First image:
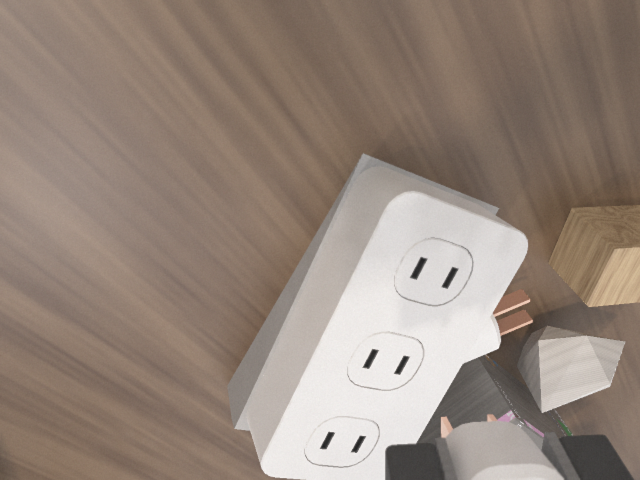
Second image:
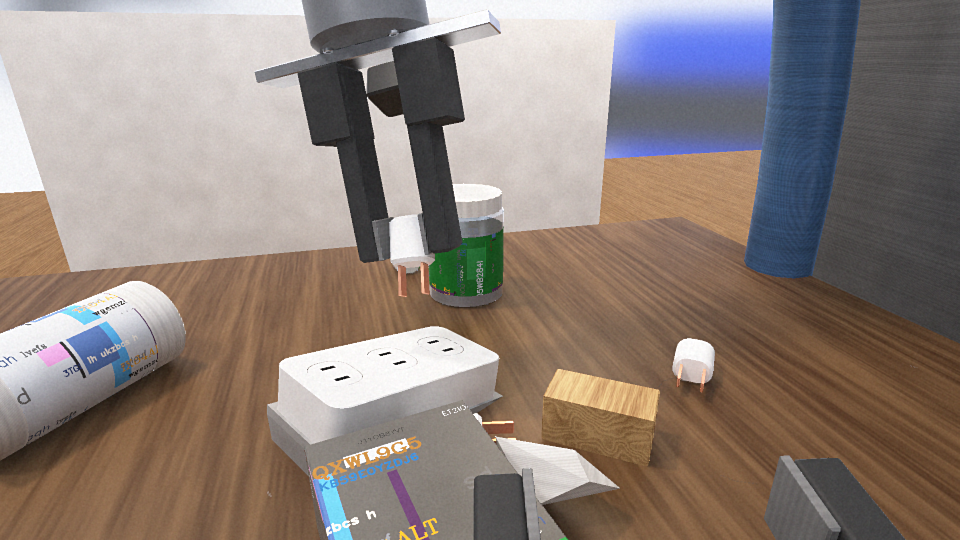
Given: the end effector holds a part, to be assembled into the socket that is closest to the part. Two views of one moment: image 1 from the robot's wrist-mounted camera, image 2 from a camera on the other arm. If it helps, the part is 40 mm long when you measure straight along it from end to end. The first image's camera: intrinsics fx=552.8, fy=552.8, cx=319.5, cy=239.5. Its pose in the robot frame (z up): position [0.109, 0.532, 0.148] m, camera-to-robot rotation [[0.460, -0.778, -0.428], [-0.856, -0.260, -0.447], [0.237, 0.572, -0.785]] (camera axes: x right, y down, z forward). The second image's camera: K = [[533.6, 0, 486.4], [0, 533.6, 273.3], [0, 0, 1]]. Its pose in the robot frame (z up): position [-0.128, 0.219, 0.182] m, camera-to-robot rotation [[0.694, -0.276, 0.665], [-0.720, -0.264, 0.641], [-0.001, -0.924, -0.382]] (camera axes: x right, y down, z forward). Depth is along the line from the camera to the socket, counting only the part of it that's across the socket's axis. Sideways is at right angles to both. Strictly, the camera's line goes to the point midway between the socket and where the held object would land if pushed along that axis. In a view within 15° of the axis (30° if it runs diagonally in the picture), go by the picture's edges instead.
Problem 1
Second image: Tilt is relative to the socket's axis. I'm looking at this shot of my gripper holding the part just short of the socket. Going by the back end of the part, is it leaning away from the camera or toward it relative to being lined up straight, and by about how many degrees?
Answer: Away from the camera, 26°
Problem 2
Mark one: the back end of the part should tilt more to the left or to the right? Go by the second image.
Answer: right
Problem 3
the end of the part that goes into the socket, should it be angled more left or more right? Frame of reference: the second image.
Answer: left
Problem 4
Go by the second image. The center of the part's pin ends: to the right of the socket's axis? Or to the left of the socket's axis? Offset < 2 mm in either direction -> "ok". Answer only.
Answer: right
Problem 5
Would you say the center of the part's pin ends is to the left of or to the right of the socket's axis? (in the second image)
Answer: right
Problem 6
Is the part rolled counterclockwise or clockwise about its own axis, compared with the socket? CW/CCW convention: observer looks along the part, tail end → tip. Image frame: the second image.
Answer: counterclockwise
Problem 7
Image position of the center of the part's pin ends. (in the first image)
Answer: [466, 426]
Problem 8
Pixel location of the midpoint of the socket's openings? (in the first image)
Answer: [386, 362]
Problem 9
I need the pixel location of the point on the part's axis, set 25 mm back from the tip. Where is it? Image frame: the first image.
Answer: [495, 474]
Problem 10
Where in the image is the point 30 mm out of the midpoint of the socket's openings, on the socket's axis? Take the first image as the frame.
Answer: [431, 426]
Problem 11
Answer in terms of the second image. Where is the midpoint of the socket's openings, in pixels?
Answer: [392, 358]
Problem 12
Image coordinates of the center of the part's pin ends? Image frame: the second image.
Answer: [414, 295]
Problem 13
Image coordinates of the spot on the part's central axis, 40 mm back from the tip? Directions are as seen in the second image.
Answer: [411, 219]
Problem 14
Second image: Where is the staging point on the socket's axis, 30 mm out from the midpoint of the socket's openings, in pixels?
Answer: [397, 304]
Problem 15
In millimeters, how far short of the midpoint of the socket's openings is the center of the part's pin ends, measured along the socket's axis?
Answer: 35.6 mm
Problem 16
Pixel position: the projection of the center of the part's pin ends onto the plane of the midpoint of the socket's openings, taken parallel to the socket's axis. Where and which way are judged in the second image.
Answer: [407, 359]
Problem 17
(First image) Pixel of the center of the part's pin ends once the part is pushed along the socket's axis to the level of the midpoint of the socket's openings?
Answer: [407, 350]
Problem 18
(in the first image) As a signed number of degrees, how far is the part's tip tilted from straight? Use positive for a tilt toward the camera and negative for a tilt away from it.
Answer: -27°
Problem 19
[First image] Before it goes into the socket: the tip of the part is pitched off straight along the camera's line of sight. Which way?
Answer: Away from the lens
